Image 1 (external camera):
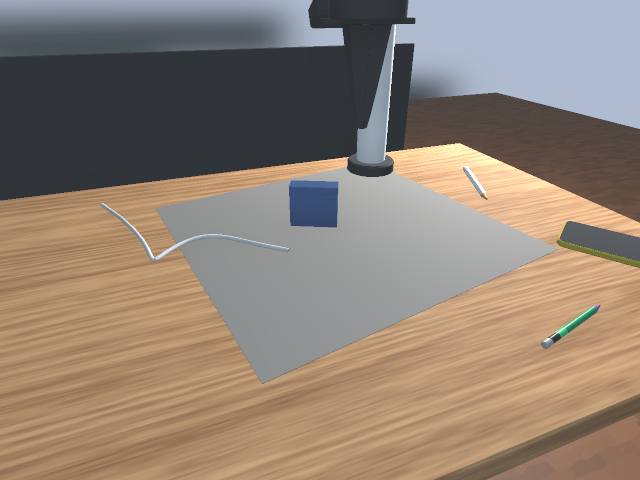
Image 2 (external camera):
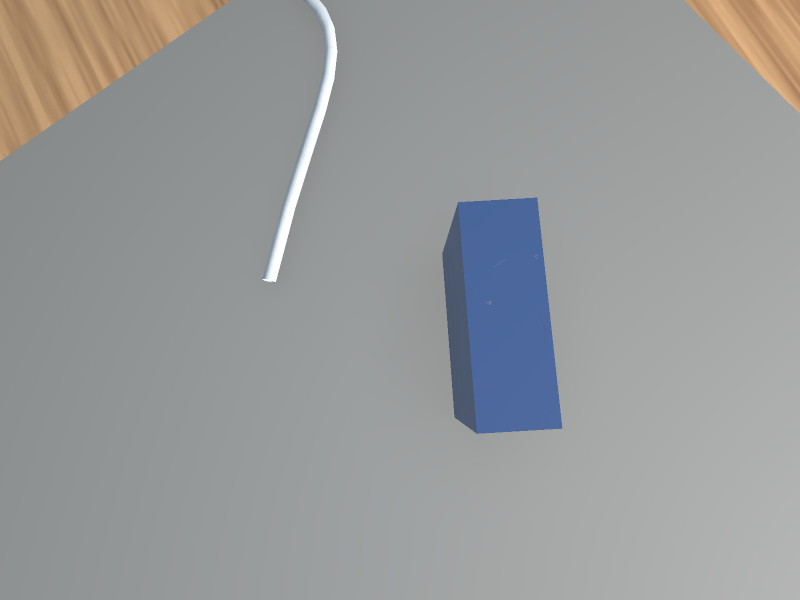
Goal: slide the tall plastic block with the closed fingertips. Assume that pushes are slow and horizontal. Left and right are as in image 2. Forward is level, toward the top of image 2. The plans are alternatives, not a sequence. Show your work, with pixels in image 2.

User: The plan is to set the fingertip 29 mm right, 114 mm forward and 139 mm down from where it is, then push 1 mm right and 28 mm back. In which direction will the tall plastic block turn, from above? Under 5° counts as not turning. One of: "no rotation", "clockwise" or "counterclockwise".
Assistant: Center of mass: (489, 323)
Path: (473, 204) to (477, 270)
The line of the push goes through the center of mass.
That leaves almost no lever to turn it.
Answer: no rotation

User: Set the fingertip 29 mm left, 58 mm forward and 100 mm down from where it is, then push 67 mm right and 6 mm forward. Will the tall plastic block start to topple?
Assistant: Center of mass: (489, 323)
Path: (308, 332) to (521, 313)
The push is 50 mm up, and the edge of the base is 12 mm past the center of mass.
Tipping takes table friction over about 0.2, and most tables have more.
Answer: Yes

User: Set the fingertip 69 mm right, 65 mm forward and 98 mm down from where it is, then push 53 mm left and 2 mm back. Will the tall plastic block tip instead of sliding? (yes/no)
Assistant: Center of mass: (489, 323)
Path: (624, 310) to (455, 317)
The push is 52 mm up, and the edge of the base is 12 mm past the center of mass.
Tipping takes table friction over about 0.2, and most tables have more.
Answer: yes

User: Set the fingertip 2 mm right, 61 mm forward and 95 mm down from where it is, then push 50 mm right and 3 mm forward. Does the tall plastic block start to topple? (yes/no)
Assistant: Center of mass: (489, 323)
Path: (408, 323) to (572, 313)
The push is 56 mm up, and the edge of the base is 12 mm past the center of mass.
Tipping takes table friction over about 0.2, and most tables have more.
Answer: yes
